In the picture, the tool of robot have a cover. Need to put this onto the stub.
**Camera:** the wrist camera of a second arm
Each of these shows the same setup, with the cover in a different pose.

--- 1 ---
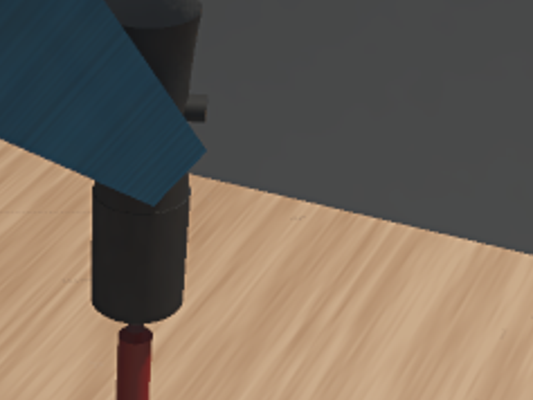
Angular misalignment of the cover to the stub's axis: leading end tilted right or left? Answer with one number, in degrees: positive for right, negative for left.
0
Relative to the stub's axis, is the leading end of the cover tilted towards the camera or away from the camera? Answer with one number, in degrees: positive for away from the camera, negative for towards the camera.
0
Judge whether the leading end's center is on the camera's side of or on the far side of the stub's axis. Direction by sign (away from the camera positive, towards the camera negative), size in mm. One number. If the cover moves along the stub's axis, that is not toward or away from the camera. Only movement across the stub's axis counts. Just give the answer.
0.0
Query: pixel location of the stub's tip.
x=135, y=328
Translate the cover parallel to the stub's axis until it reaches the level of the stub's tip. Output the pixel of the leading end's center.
x=135, y=328

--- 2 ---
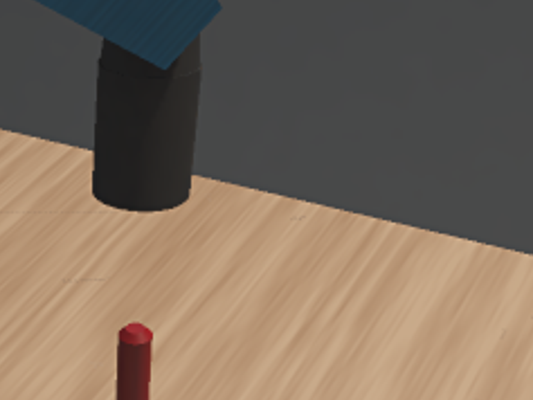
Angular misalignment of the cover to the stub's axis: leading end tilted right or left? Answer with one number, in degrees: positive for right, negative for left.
-2
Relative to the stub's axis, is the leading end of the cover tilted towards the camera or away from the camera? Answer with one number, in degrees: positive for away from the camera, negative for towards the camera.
-7
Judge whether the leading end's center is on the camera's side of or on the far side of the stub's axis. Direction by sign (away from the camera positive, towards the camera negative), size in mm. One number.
0.0
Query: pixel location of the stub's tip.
x=135, y=328
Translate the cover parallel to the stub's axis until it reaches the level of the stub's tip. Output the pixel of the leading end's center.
x=134, y=328

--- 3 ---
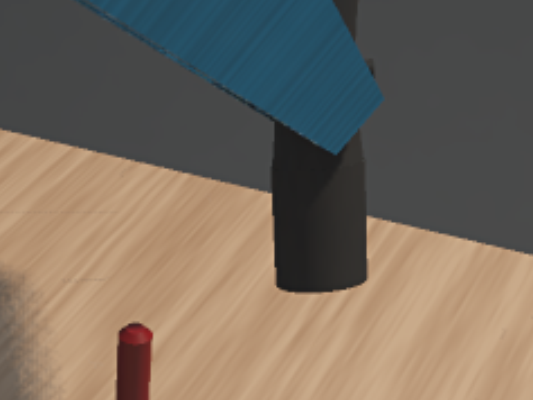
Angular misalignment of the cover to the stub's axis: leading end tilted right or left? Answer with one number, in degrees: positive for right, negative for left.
9
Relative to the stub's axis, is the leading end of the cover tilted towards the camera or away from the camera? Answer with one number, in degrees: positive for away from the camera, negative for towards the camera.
-20
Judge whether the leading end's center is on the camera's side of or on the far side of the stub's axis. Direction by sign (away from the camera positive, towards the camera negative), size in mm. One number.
13.5
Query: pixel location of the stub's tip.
x=135, y=328
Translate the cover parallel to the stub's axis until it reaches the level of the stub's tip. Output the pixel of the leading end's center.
x=319, y=296

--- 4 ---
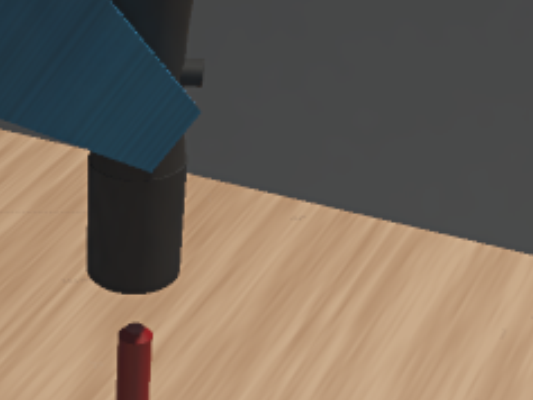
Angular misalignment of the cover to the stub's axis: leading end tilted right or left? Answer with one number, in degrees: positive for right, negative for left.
0
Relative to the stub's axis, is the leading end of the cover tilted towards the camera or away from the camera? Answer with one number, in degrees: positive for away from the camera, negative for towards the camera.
0
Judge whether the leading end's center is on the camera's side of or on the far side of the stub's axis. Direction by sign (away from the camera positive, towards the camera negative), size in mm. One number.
1.1
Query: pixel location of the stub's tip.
x=135, y=328
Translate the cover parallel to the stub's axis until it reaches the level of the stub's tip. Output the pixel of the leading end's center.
x=130, y=324

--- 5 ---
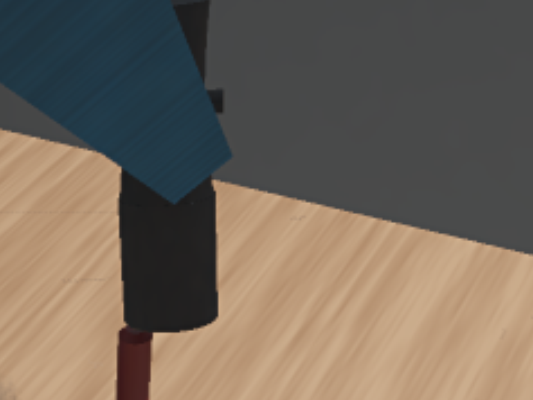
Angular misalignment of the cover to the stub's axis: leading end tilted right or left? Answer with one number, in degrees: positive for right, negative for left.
5
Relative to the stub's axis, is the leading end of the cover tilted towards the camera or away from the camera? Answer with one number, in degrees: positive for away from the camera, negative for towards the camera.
-17
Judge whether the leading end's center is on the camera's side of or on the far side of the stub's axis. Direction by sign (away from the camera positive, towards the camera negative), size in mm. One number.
-4.2
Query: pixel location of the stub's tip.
x=135, y=328
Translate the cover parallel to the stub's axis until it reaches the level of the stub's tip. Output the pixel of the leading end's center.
x=169, y=343

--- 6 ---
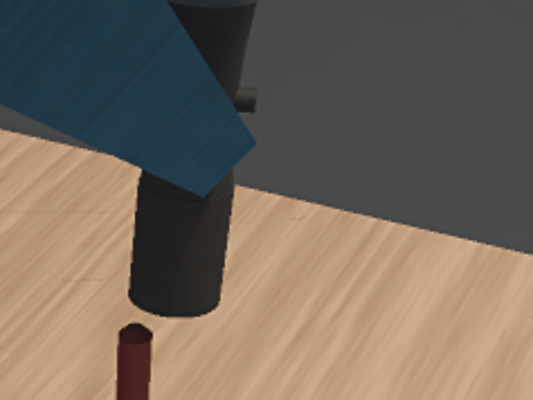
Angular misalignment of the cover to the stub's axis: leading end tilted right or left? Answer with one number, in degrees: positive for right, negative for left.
-2
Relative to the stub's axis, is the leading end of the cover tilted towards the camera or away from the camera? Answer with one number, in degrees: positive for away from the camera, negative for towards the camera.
-8
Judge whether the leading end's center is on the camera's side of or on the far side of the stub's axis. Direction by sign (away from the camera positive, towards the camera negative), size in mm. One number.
2.2
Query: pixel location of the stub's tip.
x=135, y=328
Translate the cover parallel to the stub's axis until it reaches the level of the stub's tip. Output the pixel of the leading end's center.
x=172, y=321

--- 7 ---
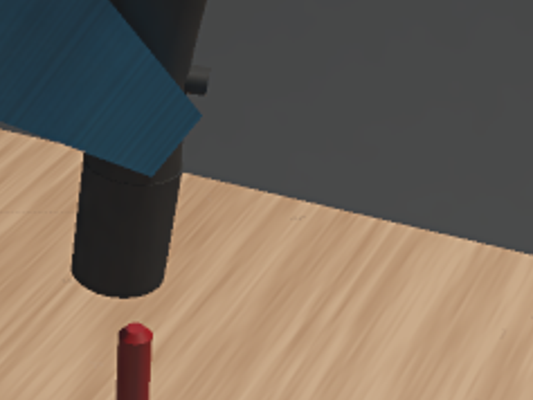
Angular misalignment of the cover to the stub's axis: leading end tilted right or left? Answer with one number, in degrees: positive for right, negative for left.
-5
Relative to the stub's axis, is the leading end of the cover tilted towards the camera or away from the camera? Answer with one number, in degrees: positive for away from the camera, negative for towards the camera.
0
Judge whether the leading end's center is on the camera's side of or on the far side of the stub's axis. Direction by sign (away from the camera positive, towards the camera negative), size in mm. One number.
-1.1
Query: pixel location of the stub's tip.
x=135, y=328
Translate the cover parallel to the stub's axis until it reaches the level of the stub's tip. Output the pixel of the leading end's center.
x=115, y=331

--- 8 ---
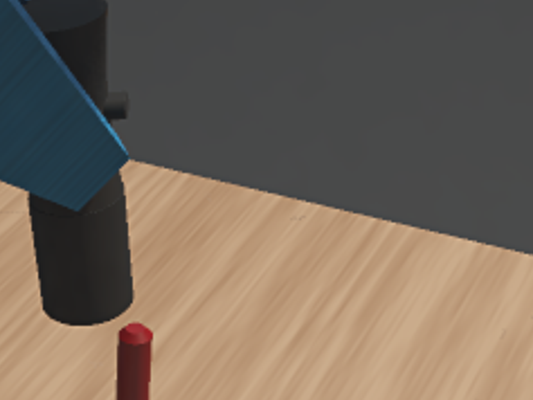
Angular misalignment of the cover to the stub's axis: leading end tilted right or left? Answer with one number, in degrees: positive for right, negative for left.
6
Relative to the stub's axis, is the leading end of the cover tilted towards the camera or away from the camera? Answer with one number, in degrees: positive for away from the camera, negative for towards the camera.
-1
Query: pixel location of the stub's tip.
x=135, y=328
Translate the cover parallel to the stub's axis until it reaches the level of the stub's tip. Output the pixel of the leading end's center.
x=87, y=328
